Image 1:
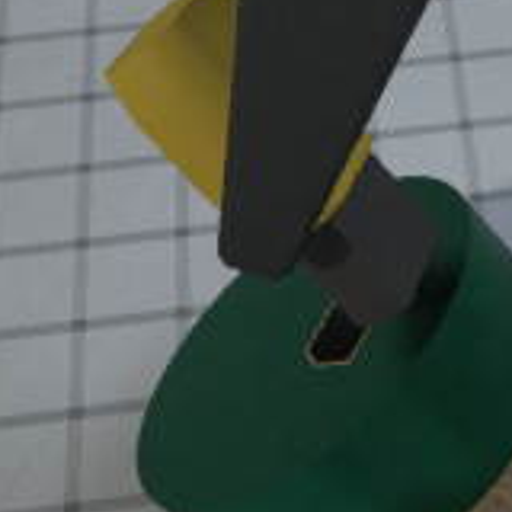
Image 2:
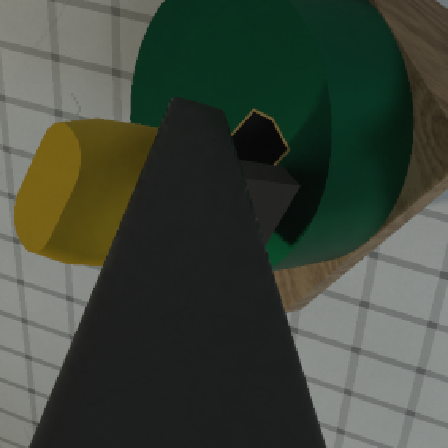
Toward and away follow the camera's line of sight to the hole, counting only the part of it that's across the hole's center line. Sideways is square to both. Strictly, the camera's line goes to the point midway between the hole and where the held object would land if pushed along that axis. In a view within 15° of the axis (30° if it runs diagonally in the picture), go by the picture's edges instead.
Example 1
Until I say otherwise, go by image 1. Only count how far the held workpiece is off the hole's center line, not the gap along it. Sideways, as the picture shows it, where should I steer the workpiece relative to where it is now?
Further left

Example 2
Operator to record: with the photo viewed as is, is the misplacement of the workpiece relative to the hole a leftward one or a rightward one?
Rightward

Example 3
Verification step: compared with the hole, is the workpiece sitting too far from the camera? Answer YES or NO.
NO

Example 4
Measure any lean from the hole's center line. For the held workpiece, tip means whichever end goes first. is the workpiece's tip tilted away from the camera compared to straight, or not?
no

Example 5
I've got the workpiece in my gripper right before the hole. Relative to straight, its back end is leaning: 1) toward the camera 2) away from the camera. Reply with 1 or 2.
2

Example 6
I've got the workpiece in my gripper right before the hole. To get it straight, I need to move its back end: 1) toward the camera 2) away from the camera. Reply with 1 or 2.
1
